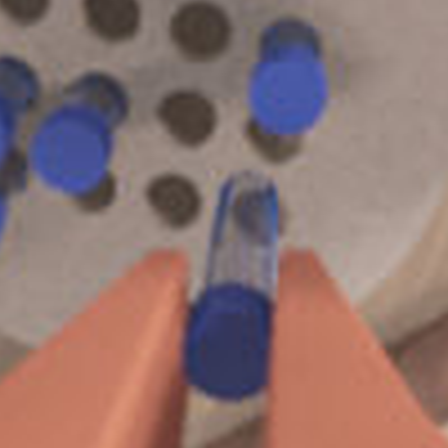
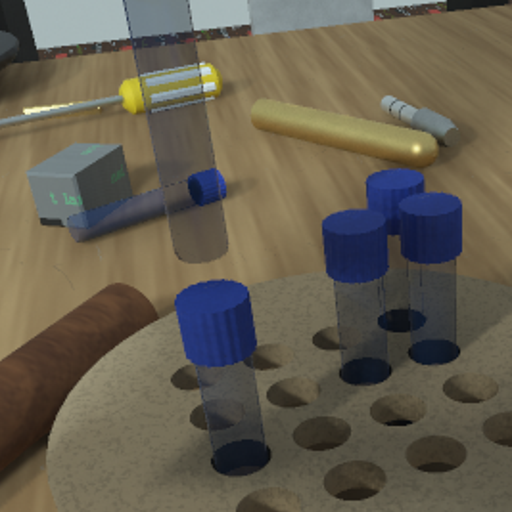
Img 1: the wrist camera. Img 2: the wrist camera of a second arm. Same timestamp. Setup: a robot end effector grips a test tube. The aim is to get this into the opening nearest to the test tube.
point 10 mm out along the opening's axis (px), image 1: (272, 155)
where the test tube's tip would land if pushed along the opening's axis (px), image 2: (231, 407)
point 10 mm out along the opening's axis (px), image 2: (207, 362)
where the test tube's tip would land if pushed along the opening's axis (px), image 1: (256, 138)
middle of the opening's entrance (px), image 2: (217, 414)
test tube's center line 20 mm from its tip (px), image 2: (177, 118)
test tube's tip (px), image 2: (202, 252)
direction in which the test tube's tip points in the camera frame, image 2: [0.07, 0.82, 0.57]
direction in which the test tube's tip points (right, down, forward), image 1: [0.00, -0.41, 0.91]
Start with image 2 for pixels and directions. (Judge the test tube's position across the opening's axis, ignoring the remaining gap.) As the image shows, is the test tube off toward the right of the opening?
Yes
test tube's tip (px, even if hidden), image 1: (248, 198)
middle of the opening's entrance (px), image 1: (273, 135)
